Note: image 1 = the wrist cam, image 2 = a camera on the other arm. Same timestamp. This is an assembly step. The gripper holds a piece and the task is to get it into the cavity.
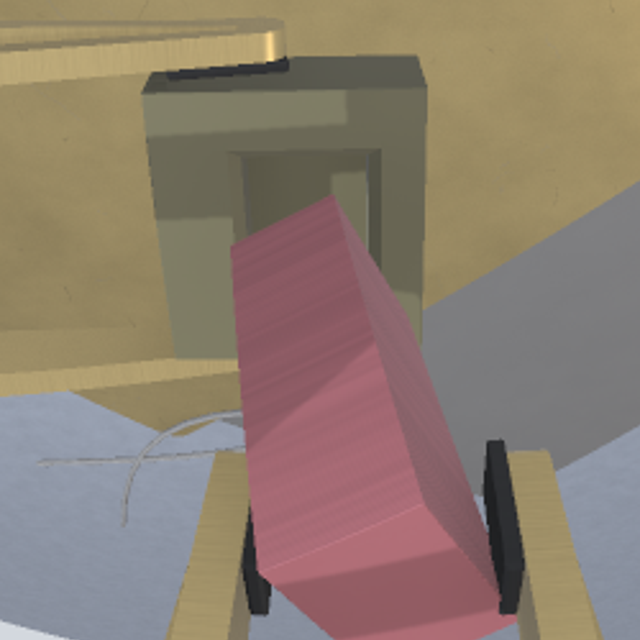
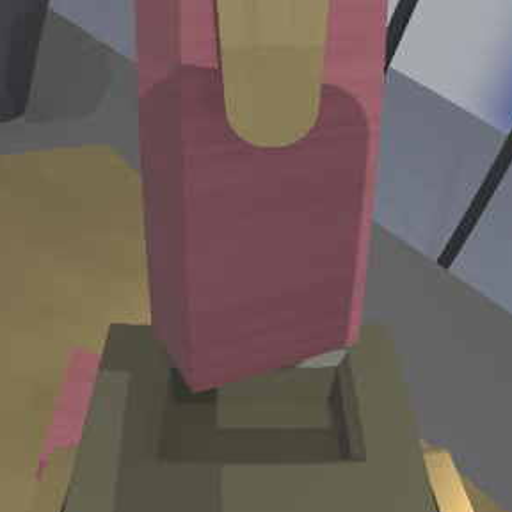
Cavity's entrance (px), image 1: (307,240)
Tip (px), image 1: (322,282)
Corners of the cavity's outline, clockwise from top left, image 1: (240,162), (369,159), (370,310), (252,313)
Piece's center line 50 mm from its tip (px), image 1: (380,529)
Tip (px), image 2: (253,335)
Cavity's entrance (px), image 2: (254,404)
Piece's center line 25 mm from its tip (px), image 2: (255,182)
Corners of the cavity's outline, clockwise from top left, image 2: (168,358), (338,358), (353,452), (155,452)
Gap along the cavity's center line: 13.2 mm
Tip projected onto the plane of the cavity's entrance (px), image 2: (252,393)
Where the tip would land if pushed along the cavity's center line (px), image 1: (321,239)
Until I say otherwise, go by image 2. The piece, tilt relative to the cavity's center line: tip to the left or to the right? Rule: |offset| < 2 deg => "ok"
ok
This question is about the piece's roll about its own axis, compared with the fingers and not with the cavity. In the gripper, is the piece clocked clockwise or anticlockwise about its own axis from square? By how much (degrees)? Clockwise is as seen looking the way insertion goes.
Anticlockwise, 26 deg
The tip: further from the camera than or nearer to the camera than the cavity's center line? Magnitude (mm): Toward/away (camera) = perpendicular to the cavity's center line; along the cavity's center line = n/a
Further, 2.3 mm
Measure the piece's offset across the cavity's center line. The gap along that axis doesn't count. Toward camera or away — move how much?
2.3 mm toward the camera.
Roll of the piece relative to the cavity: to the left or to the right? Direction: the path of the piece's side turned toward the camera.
Right
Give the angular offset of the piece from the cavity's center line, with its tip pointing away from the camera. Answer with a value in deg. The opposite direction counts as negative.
-7
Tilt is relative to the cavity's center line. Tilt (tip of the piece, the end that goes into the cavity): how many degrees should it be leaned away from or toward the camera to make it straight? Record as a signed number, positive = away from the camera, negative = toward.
7°
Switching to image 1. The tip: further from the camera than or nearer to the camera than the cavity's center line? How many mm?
Nearer, 0.3 mm
